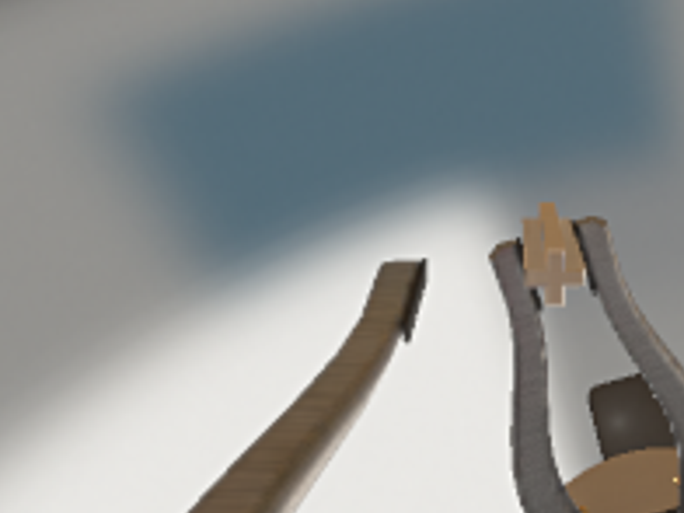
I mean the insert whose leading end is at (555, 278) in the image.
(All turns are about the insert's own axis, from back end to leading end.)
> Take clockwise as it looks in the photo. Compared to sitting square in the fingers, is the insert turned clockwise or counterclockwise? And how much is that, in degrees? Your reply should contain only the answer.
18° clockwise
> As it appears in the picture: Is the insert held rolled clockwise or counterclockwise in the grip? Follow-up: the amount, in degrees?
18° clockwise
